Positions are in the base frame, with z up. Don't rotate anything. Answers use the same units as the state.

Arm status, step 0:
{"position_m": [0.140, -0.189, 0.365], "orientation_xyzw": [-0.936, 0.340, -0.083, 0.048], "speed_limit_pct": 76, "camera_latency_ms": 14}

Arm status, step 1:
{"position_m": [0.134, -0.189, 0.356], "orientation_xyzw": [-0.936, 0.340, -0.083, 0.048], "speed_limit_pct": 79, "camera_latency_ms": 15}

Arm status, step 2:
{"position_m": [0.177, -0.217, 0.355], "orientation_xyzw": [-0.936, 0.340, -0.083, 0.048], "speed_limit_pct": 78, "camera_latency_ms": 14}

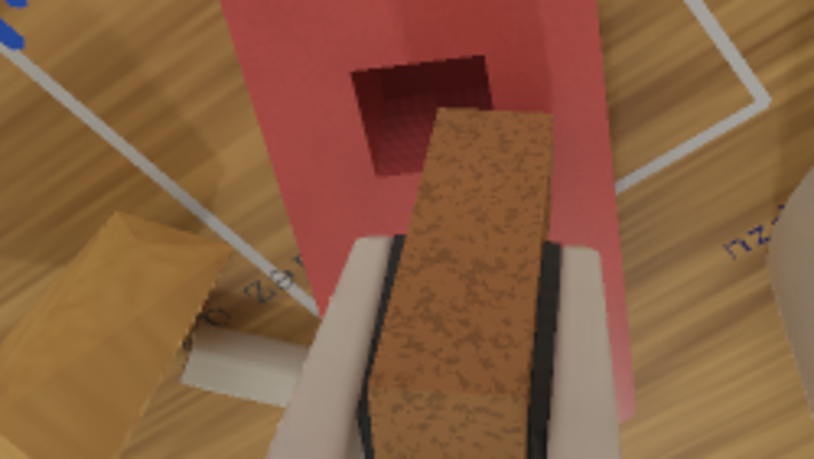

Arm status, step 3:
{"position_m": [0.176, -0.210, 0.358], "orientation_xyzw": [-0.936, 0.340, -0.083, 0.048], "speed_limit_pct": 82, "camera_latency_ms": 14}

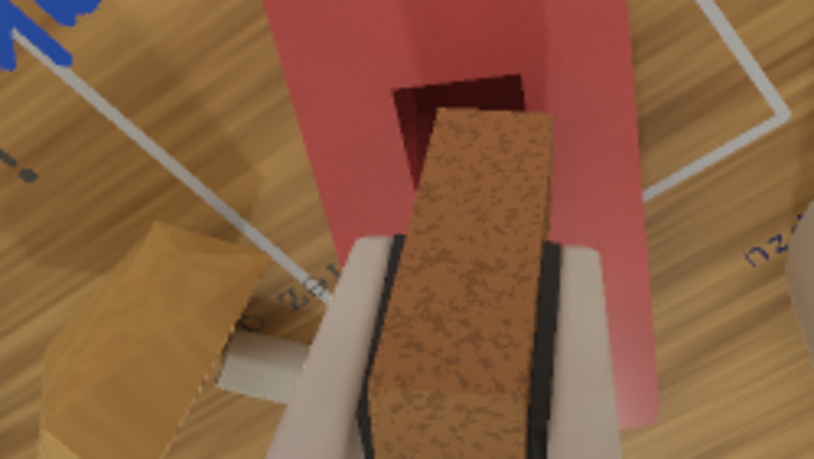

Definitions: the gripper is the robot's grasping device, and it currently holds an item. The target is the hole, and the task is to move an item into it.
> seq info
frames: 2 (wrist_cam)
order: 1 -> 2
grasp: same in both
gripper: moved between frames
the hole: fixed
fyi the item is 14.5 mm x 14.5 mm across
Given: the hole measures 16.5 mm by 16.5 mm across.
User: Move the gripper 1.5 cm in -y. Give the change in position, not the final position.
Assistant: [0.000, -0.015, 0.000]
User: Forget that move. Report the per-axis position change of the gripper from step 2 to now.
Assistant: [-0.001, 0.007, 0.003]
